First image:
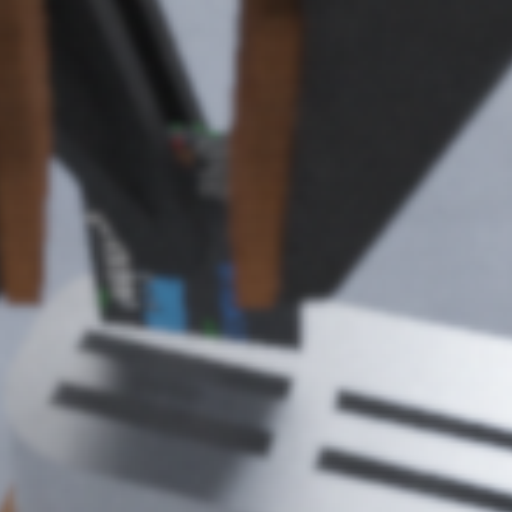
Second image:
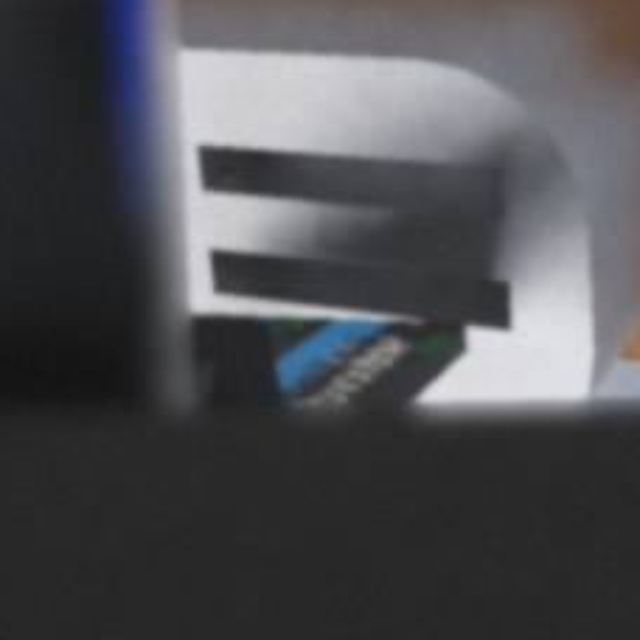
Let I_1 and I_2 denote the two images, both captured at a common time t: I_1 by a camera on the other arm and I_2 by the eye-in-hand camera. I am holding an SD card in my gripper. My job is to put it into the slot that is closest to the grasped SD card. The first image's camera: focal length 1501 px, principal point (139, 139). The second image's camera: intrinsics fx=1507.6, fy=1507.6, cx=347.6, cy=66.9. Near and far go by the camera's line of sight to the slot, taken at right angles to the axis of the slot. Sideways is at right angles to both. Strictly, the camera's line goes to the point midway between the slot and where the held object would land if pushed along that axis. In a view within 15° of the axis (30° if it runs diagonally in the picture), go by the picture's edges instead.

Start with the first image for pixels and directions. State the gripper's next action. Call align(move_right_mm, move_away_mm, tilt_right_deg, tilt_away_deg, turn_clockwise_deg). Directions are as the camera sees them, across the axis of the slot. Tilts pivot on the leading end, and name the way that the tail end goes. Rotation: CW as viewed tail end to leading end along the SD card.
align(-1.9, -1.7, 4, 6, 4)
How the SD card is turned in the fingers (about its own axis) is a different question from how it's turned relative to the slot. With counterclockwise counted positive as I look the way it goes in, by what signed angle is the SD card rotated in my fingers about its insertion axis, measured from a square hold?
8°
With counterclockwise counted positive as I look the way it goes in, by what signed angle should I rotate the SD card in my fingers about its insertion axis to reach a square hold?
-8°
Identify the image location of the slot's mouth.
(184, 363)
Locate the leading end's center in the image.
(201, 332)
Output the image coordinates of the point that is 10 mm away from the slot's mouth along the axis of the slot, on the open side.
(184, 301)
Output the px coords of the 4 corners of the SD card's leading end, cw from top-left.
(104, 311), (305, 340), (302, 354), (99, 325)
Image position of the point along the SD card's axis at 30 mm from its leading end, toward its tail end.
(186, 147)
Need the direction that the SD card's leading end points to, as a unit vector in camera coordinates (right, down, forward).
[0.08, 0.72, 0.69]
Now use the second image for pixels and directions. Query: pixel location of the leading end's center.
(320, 329)
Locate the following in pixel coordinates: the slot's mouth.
(353, 288)
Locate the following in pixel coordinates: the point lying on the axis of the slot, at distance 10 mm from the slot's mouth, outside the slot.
(293, 343)
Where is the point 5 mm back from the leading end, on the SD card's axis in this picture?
(291, 350)
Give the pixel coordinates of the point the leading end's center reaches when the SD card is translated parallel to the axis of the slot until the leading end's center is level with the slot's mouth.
(340, 311)
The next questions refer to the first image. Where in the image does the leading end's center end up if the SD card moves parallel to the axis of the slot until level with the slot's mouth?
(200, 353)
